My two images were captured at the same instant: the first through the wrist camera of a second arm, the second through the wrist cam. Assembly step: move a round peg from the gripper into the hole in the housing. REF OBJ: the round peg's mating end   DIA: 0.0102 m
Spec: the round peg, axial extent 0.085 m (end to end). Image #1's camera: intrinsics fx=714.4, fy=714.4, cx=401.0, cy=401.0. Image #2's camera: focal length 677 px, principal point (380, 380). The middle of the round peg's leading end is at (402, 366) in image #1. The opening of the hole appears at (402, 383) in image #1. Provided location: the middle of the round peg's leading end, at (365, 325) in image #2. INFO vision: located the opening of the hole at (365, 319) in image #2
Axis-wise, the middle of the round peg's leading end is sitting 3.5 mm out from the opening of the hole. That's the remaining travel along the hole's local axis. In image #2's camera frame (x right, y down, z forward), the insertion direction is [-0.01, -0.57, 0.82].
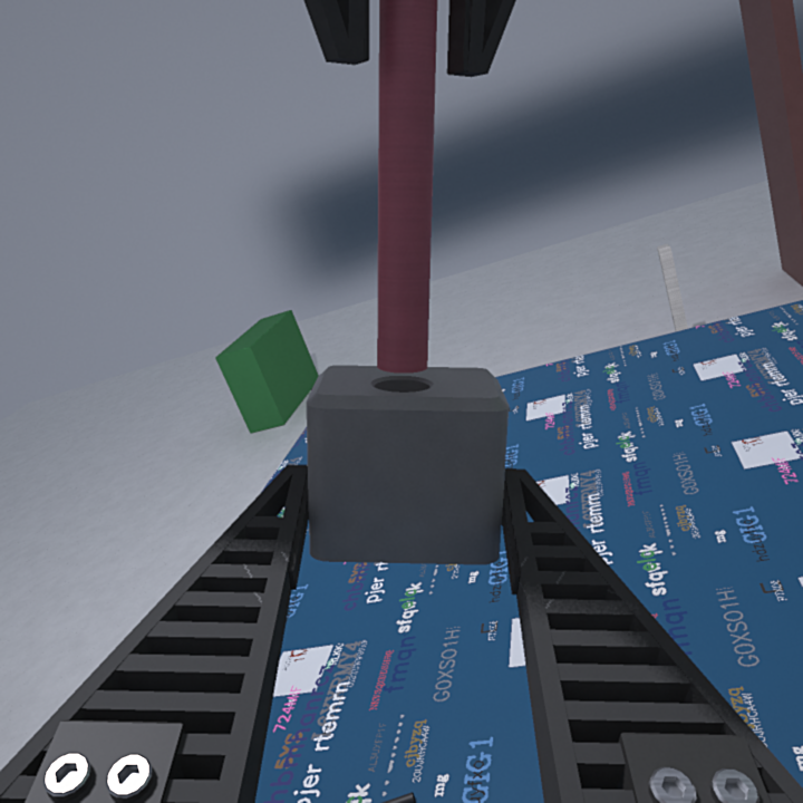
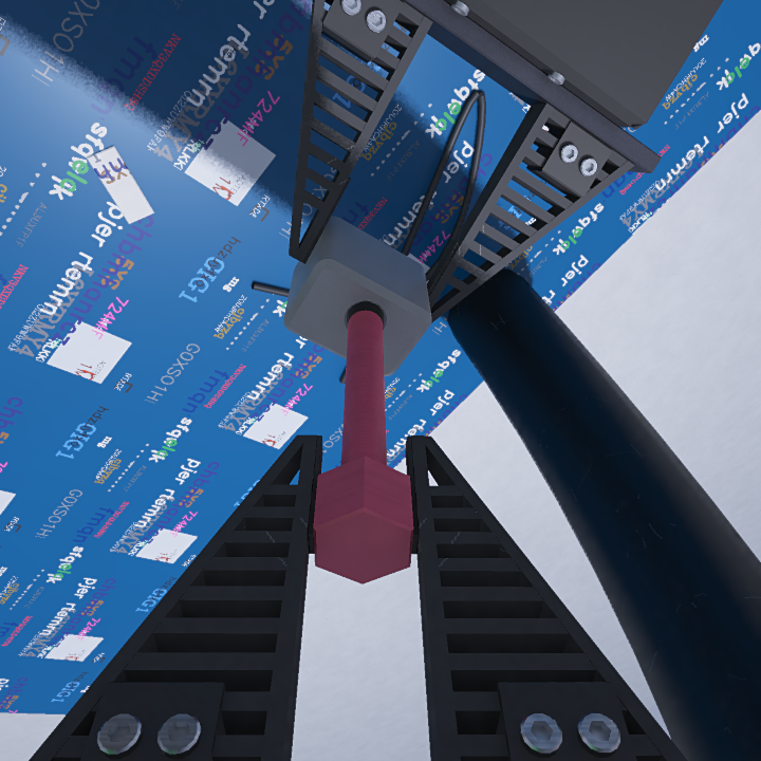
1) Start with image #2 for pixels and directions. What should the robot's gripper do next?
It's lined up and straight, so guide it straight in.
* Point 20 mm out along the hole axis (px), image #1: (403, 284)
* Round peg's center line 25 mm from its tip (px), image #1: (404, 239)
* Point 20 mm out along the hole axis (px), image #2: (365, 356)
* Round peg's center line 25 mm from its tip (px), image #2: (364, 373)
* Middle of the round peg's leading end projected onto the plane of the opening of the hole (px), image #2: (365, 319)
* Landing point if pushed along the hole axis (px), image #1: (402, 383)
